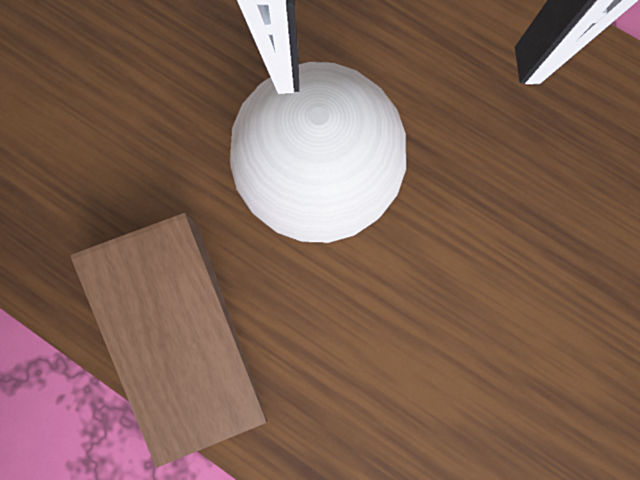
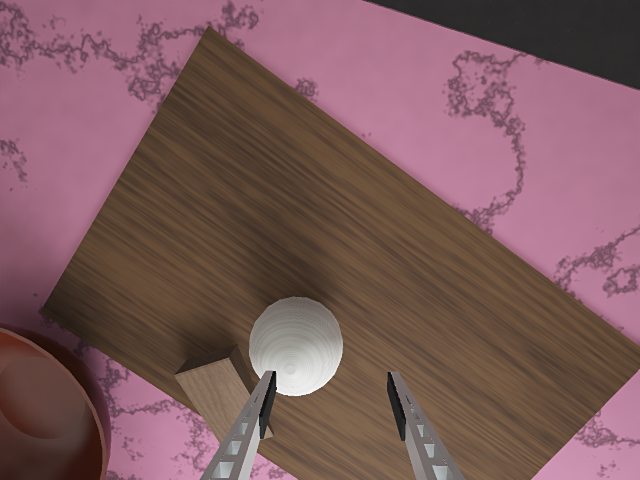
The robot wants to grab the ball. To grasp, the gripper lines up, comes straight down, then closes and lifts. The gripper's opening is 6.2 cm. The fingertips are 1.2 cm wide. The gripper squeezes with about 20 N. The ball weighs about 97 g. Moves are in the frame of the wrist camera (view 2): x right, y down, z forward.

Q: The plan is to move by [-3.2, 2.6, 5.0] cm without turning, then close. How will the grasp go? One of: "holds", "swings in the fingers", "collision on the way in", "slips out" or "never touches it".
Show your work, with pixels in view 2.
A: Open fingertips: [242, 384] and [327, 385]
Their height above the table: 4.1 cm
Way in: a finger hits the ball at [327, 380].
Answer: collision on the way in

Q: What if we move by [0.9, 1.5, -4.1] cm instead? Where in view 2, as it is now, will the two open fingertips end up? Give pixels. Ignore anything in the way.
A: [285, 457] and [430, 459]

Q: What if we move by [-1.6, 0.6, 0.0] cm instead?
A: [248, 390] and [358, 392]

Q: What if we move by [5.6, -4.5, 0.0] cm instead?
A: [375, 301] and [487, 301]

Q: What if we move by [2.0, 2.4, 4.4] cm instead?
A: [313, 385] and [401, 385]
